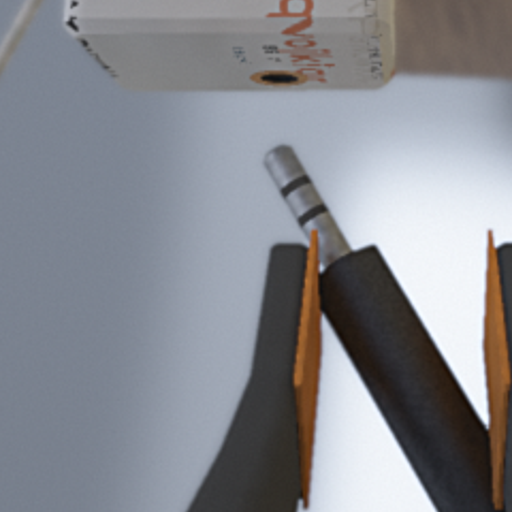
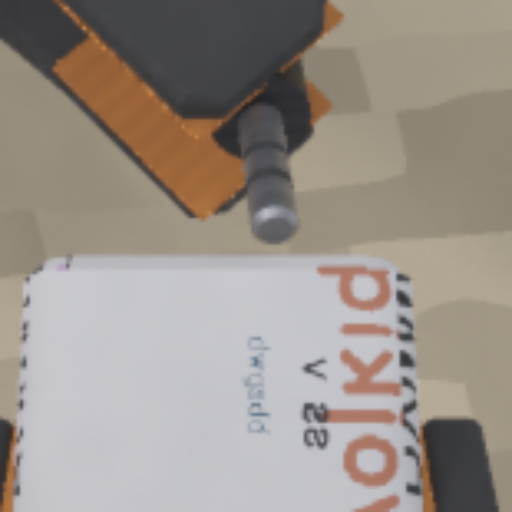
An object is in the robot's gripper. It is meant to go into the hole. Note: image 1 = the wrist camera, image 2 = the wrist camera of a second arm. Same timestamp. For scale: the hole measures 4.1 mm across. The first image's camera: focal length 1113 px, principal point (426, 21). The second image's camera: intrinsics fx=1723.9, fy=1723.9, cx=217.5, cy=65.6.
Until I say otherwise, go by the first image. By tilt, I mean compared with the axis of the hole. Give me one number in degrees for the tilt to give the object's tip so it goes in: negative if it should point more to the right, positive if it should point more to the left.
-31°
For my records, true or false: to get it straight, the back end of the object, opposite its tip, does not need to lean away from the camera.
False
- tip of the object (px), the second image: (275, 230)
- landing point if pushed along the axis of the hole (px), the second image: (277, 340)
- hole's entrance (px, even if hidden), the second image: (292, 341)
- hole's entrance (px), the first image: (279, 78)
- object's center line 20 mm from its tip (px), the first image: (373, 317)
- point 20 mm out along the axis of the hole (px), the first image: (272, 267)
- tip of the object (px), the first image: (274, 150)
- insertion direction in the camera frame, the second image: [0.00, 0.90, -0.43]
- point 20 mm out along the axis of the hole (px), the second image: (287, 80)
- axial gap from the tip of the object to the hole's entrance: 8.2 mm
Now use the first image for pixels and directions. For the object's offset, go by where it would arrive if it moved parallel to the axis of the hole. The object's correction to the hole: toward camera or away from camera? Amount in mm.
Away from camera, 1.1 mm.
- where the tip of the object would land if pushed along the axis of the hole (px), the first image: (277, 75)
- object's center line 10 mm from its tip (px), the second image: (263, 148)
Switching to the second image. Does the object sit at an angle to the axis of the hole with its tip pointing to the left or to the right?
right
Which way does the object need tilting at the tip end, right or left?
Left
